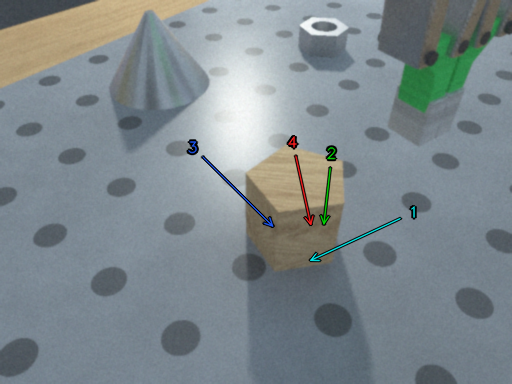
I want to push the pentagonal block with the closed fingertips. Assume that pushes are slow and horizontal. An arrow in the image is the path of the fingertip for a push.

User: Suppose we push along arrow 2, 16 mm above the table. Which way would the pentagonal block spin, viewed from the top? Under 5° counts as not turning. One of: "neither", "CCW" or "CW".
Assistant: CW
